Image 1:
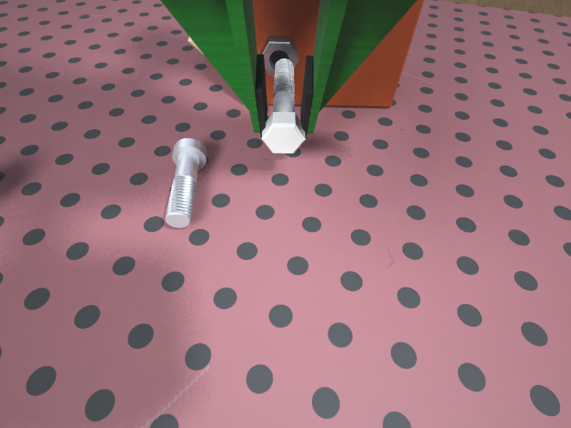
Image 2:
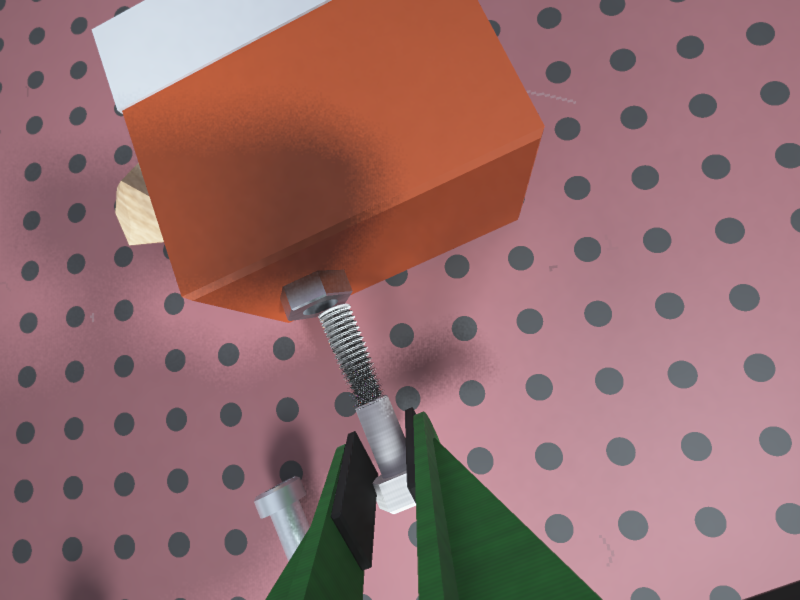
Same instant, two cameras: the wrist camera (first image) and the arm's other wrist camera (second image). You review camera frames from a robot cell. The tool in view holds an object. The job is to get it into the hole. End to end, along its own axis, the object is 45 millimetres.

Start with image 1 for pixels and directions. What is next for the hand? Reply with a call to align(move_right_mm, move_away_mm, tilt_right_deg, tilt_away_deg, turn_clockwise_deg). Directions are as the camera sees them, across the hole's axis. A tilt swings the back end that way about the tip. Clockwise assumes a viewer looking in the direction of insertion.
align(-2.1, -2.1, 0, -2, 0)
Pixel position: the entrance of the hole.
[279, 60]
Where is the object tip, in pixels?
[284, 67]
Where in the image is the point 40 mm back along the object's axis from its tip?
[283, 131]
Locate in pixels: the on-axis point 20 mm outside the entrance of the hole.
[278, 87]
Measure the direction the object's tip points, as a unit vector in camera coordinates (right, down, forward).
[0.00, -0.81, 0.59]
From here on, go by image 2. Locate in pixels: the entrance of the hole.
[320, 307]
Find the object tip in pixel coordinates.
[333, 310]
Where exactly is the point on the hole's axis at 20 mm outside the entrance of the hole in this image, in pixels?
[352, 390]
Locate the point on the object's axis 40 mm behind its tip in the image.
[402, 478]
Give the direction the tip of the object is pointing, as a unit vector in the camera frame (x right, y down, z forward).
[-0.39, -0.91, 0.15]
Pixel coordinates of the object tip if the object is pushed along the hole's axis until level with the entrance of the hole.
[331, 304]
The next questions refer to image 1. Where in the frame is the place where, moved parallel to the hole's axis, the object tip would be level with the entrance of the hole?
[284, 65]
